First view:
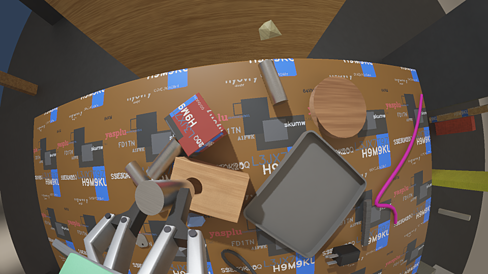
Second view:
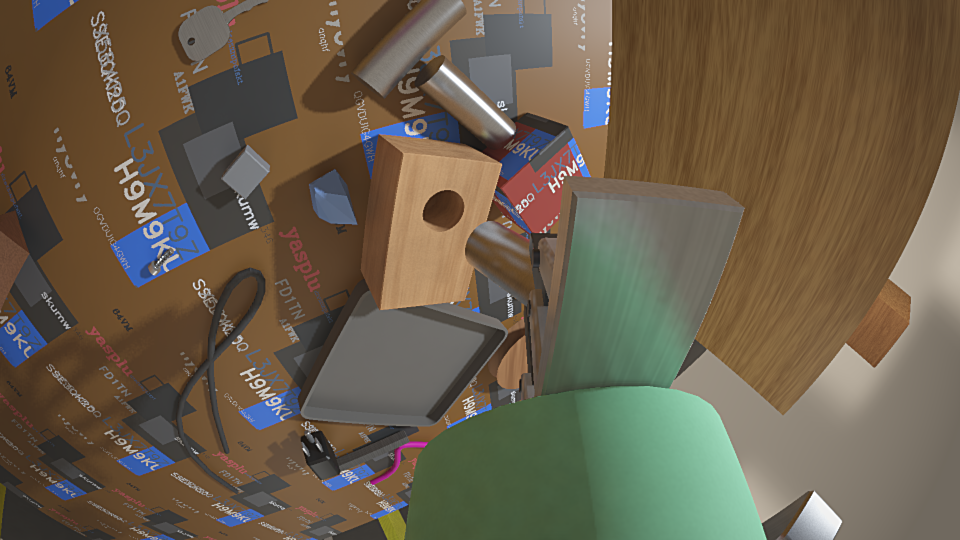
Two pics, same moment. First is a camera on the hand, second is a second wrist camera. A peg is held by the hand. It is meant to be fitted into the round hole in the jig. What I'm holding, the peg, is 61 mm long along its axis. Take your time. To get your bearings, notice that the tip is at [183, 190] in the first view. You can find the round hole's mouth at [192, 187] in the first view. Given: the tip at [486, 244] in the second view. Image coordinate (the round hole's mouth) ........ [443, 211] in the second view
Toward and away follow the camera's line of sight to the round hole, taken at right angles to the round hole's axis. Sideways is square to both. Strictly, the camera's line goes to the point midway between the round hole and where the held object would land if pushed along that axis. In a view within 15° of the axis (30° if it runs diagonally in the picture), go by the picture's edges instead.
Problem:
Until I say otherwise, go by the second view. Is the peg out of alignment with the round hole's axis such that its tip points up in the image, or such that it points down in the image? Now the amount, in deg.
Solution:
Down, 7 degrees
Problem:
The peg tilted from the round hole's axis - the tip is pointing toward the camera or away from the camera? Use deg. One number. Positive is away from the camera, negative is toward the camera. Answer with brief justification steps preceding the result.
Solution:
If it were straight, the peg would be seen about 43° from end-on
It's seen about 46° from end-on
Its back end leans 46 - 43 = 3° away from the camera, so its tip points toward the camera
So: -3
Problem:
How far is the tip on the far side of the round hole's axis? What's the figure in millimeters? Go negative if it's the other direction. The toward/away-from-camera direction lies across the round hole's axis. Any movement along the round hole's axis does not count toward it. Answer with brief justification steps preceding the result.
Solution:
The second view: tip at [486, 244], round hole at [443, 211]
The first view: tip at [183, 190], round hole at [192, 187]
Let g be the gap along the axis, d the offset away from the second view's camera, and s the offset downward in the second view
s ≈ -2.0 mm
In the second view it looks 22.9 mm out along the axis: 0.57 g + 0.82 d + 0.01 s = 22.9
In the first view it looks 8.9 mm out along the axis: 0.32 g - 0.94 d - 0.06 s = 8.9
Solving: g = 36.0 mm, d = 2.9 mm
So: +2.9
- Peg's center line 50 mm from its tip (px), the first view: [157, 196]
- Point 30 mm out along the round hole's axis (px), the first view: [184, 193]
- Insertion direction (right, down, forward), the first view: [-0.04, 0.07, 1.00]
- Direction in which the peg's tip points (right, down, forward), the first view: [0.02, 0.19, 0.98]
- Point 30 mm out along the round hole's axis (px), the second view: [472, 238]
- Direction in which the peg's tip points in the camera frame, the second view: [-0.61, -0.44, 0.66]
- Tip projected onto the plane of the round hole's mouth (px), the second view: [450, 211]
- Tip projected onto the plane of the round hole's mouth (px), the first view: [193, 184]
